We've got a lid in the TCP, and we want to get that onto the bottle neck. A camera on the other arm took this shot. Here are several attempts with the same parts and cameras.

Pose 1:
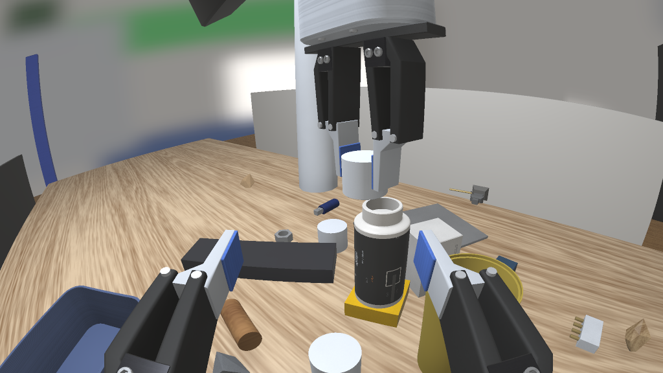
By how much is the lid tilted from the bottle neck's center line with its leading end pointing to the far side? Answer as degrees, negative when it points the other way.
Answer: 0
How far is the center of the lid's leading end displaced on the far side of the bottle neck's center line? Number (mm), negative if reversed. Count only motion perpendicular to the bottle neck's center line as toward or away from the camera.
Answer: +12.7
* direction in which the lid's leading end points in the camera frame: [0.05, 0.94, 0.34]

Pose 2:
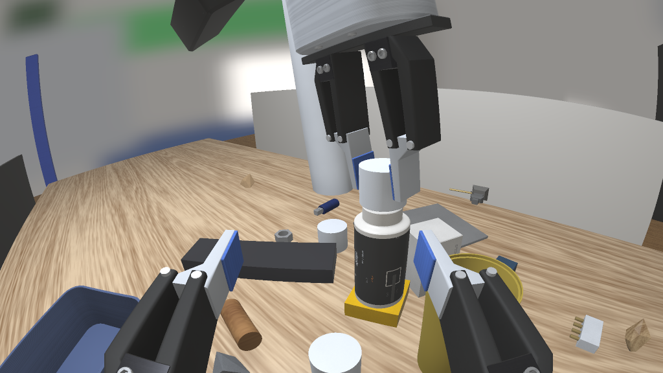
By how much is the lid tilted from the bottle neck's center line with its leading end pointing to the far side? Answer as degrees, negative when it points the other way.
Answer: 0
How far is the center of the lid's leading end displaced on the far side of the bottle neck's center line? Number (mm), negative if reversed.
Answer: +0.2
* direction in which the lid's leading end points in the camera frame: [0.05, 0.94, 0.34]

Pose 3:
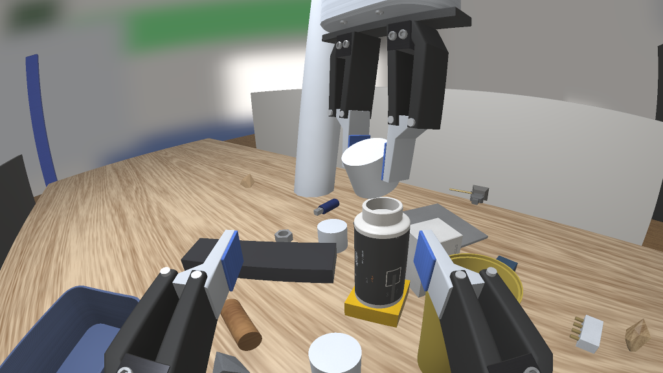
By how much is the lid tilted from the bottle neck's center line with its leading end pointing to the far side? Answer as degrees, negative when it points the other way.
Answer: +16
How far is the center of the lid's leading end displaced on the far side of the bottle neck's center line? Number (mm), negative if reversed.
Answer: +4.7
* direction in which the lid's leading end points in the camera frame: [0.35, 0.79, 0.51]

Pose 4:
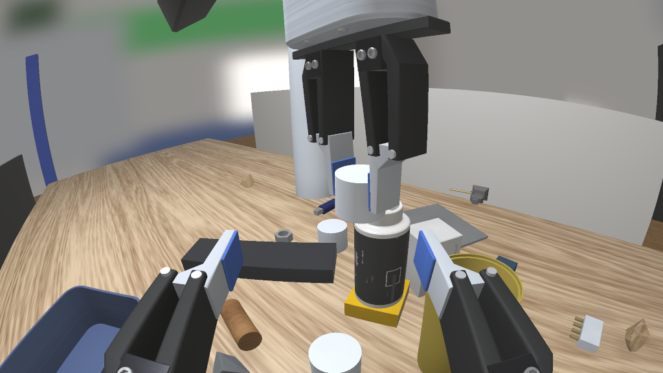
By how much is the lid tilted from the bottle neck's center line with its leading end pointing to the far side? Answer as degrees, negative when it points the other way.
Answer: +2
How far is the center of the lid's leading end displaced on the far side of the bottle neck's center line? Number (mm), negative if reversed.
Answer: -13.0
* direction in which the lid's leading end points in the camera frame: [0.02, 0.93, 0.38]

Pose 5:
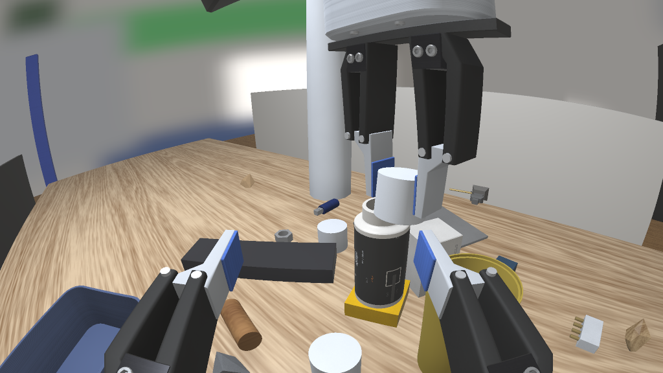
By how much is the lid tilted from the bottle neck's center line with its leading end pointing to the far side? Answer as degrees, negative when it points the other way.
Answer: -6
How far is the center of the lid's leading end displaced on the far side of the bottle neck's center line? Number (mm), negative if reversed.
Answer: -20.8
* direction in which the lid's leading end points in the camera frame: [-0.05, 0.96, 0.26]

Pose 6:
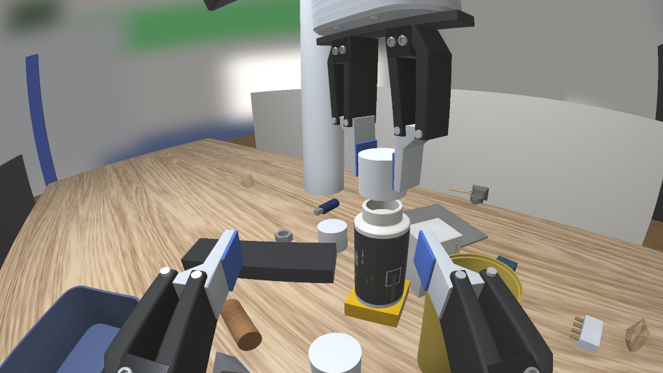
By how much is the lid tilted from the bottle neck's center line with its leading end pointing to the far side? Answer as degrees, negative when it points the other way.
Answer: 0
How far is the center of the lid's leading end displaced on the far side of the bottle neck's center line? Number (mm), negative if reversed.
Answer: 0.0
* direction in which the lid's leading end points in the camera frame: [0.05, 0.94, 0.34]

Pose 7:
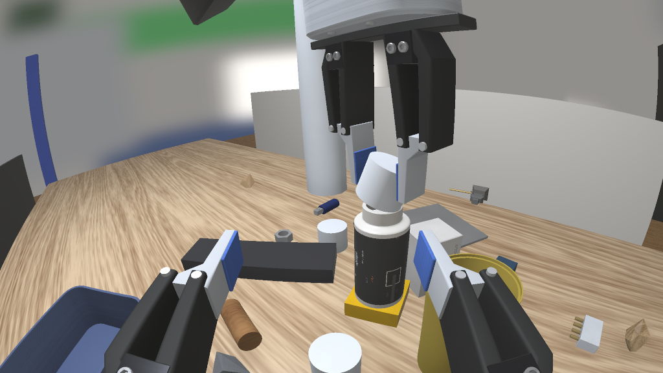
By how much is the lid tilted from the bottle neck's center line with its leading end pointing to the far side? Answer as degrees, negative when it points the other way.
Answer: +3
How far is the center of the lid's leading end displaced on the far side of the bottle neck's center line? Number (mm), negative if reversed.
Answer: -4.5
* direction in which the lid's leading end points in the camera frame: [-0.30, 0.85, 0.43]

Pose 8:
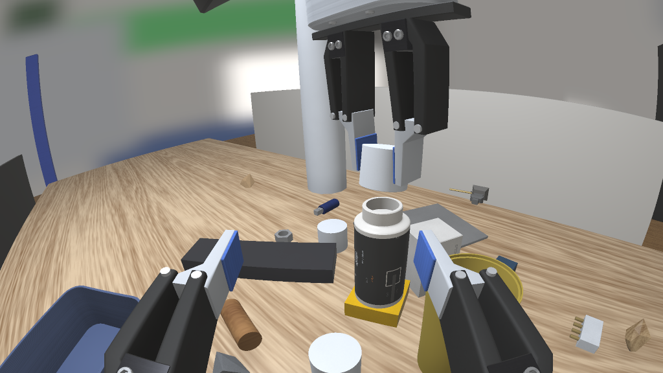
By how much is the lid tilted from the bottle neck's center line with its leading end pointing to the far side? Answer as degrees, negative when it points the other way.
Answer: -8
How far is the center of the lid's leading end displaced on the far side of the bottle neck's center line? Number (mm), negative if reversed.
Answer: +0.1
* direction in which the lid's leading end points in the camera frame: [-0.06, 0.97, 0.23]
